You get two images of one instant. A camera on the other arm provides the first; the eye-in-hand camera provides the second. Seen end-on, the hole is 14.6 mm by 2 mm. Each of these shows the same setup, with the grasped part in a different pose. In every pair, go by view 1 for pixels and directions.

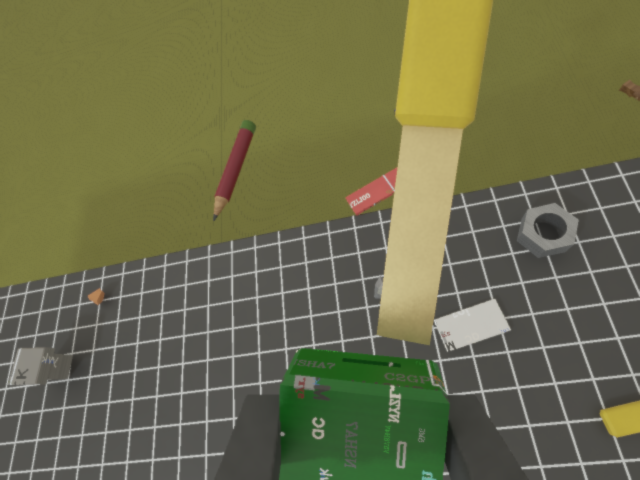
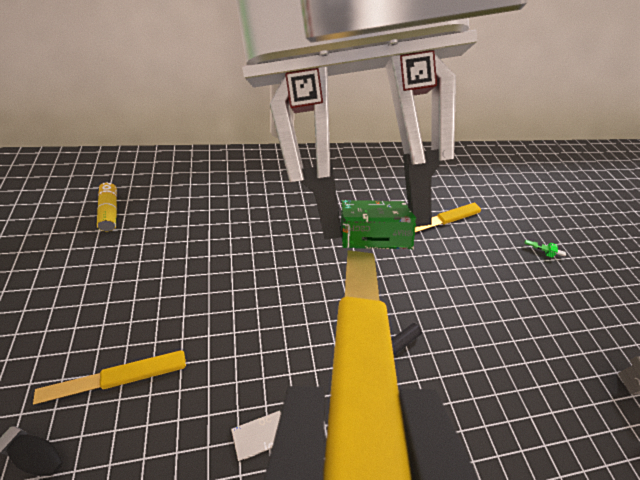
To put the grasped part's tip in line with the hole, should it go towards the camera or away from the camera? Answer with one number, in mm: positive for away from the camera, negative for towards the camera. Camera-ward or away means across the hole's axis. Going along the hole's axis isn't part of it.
-6.3

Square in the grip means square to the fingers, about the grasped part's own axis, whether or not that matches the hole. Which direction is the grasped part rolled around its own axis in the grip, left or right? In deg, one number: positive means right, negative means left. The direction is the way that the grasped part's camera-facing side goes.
-5

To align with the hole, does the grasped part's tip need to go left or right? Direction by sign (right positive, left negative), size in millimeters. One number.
-7.6

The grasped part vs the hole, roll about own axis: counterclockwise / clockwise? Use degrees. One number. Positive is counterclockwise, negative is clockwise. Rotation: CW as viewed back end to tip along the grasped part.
-5
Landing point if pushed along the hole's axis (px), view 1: [401, 354]
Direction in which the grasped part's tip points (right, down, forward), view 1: [-0.09, 0.98, 0.17]

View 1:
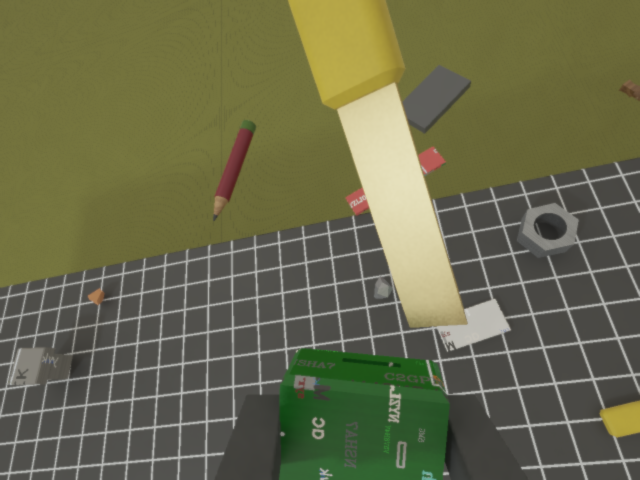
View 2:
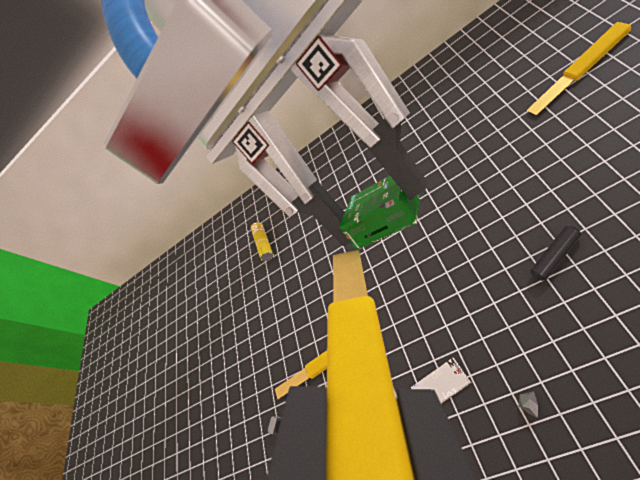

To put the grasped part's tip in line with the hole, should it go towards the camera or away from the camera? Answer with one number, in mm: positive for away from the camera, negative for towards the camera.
1.0

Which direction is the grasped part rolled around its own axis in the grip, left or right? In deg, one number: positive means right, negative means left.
14

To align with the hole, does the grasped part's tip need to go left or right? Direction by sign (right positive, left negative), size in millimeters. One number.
-15.2

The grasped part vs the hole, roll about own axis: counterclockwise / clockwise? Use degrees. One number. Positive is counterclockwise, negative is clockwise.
-23
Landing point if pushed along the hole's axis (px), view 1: [433, 373]
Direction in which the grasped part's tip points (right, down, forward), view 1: [0.33, 0.93, 0.17]

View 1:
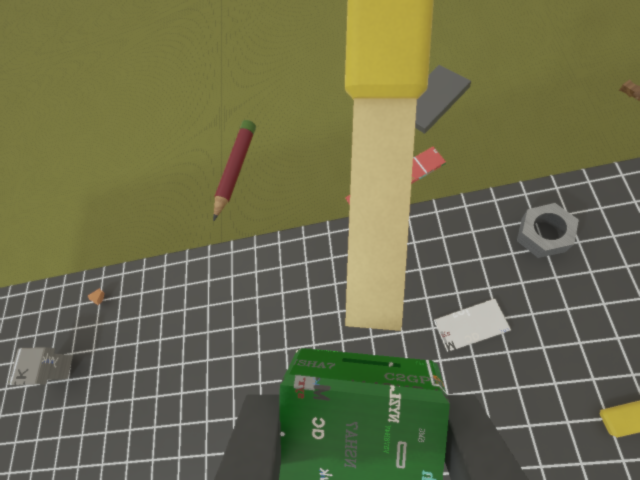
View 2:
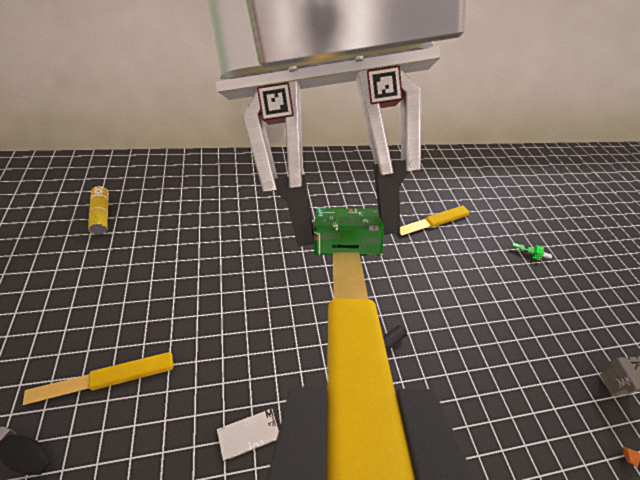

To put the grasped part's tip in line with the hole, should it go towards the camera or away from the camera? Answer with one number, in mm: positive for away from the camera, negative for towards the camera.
0.0

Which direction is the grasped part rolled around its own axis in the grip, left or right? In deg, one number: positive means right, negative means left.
0

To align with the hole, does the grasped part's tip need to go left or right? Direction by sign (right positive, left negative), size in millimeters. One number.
0.0

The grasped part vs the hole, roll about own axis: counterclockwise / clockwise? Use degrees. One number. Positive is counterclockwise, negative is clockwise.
0
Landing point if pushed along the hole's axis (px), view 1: [371, 362]
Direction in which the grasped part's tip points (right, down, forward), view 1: [-0.03, 0.99, 0.17]

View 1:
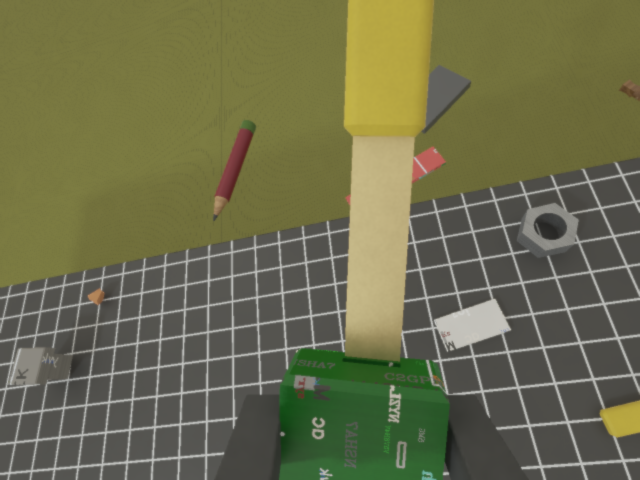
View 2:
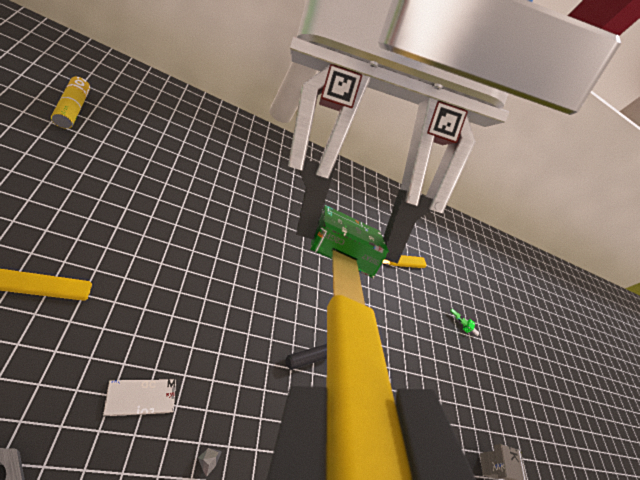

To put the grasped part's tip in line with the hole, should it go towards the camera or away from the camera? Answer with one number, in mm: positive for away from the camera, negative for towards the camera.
-0.2

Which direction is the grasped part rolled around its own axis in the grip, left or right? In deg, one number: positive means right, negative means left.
-25

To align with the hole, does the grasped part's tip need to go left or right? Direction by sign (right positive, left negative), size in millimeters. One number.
-0.1

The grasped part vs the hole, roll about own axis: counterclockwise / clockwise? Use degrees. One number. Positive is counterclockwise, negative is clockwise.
0
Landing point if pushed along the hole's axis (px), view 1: [371, 362]
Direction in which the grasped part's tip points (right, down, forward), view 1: [-0.03, 0.99, 0.17]
